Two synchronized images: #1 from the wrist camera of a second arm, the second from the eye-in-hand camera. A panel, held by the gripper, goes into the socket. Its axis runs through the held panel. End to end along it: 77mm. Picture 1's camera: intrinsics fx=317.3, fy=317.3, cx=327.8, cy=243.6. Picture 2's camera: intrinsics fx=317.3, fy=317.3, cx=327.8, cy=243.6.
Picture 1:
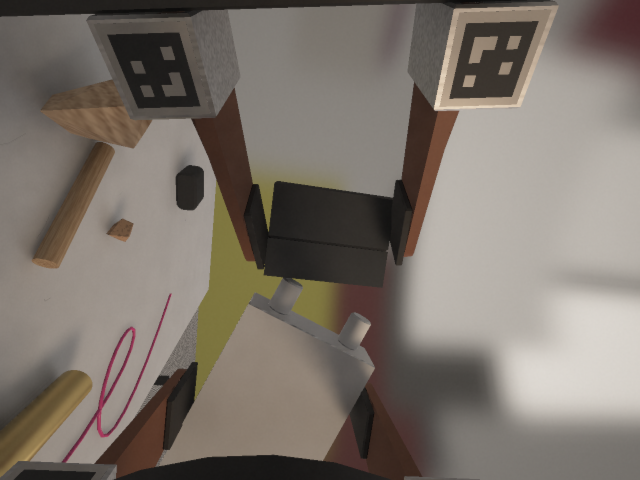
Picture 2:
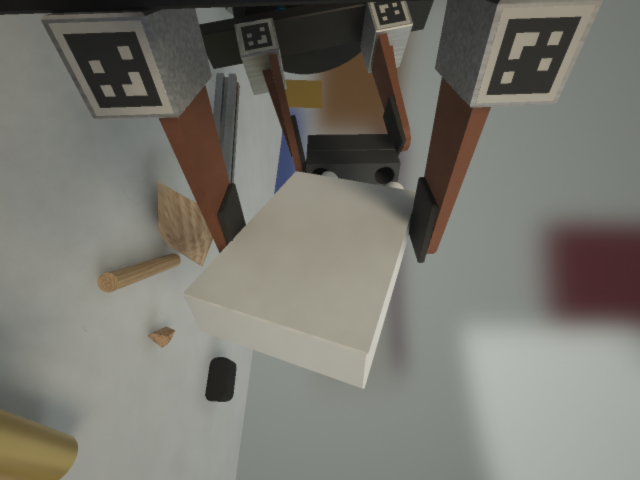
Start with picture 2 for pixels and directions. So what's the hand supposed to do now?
Swing the panel's rear end 21.2° right and 5.4° away from the camera, pivoting on its tip. Shift the panel 3 mm left. Then slide it straight in.
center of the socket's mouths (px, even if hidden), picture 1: (322, 277)
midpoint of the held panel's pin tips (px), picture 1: (328, 299)
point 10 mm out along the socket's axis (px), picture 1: (318, 305)
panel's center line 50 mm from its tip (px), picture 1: (259, 423)
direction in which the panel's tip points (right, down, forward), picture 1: [0.49, -0.87, -0.02]
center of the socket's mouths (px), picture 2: (352, 176)
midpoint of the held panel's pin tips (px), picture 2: (361, 184)
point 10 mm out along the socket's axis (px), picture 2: (354, 189)
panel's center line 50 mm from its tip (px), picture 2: (314, 265)
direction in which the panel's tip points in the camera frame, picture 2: [0.35, -0.62, 0.70]
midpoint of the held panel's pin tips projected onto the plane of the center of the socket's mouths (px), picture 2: (359, 175)
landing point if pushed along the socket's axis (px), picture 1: (331, 279)
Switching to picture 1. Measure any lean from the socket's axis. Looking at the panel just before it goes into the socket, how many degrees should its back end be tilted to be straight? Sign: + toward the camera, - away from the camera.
-4.2°
